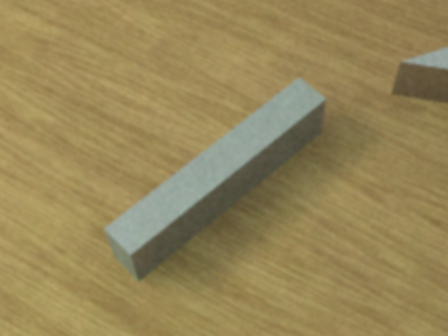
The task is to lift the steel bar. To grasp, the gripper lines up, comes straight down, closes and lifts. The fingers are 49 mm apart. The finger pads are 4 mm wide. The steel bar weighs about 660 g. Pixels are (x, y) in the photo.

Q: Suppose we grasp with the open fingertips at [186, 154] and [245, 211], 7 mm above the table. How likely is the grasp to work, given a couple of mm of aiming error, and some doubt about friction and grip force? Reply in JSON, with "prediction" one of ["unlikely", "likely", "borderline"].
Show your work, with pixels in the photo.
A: Way in: clear.
The fingers overlap it by 24 mm from their tips.
Width at the pads: 20 mm
Once gripped, the pads press on it head-on.
Weight: about 660 g
Center of mass: [220, 177], 1 mm horizontally from the middle of where it's gripped
The pads can hold that.
Answer: {"prediction": "likely"}
